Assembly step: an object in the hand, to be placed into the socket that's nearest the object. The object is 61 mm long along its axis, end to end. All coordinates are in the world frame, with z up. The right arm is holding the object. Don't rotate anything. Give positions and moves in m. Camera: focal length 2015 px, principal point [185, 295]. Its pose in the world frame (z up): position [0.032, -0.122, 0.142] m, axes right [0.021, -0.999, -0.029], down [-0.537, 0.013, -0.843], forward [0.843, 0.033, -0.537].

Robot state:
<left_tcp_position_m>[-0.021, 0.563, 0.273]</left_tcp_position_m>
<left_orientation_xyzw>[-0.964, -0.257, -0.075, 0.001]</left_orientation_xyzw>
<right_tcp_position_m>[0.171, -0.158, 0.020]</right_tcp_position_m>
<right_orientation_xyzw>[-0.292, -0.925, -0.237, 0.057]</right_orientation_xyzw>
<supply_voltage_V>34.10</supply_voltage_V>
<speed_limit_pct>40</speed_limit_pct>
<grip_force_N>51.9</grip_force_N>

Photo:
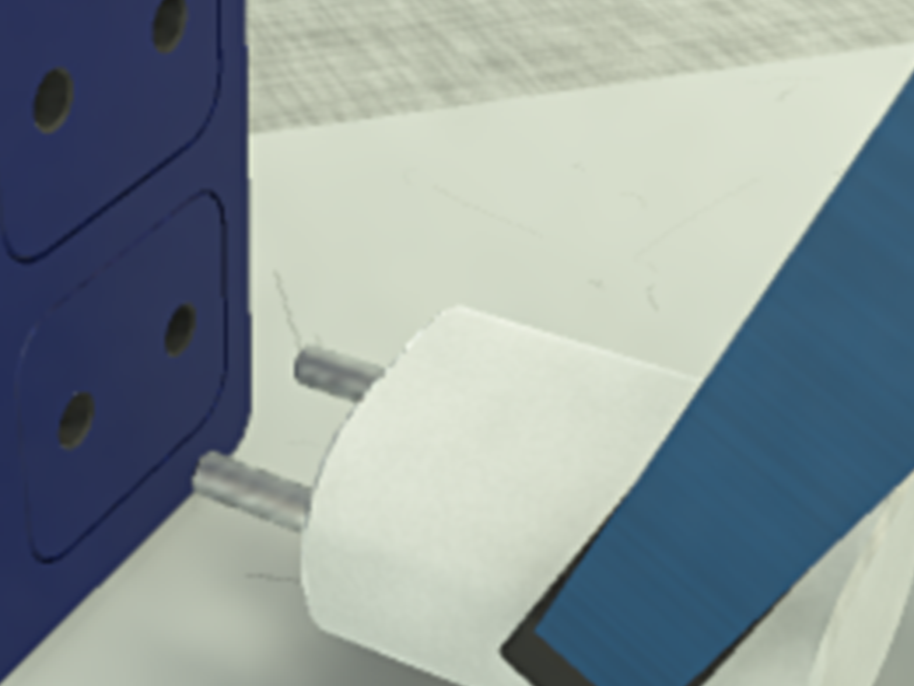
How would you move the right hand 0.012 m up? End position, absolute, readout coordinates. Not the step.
[0.171, -0.158, 0.032]
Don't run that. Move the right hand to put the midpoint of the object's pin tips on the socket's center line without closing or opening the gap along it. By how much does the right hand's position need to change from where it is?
[0.000, 0.000, 0.000]
